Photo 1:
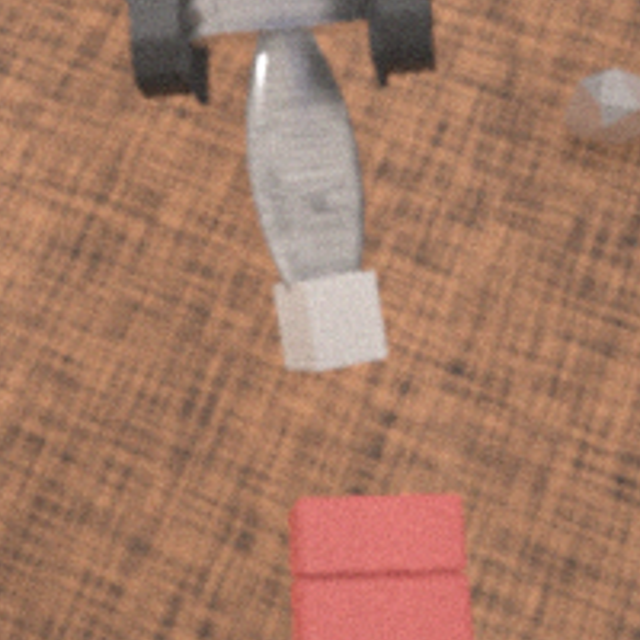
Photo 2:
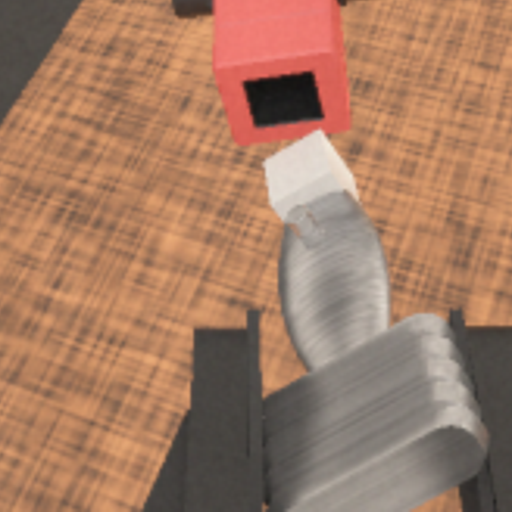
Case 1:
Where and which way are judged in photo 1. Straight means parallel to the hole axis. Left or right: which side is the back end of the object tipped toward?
Left
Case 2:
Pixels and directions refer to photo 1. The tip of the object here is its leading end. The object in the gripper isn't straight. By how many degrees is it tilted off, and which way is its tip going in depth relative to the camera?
15°, tip away from the camera
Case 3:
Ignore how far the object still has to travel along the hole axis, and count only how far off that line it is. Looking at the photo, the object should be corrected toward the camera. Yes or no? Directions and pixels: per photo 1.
No
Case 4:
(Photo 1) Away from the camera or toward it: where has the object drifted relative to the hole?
Toward it
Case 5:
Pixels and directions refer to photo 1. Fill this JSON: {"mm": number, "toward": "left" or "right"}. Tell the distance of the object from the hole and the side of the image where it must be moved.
{"mm": 2.6, "toward": "right"}
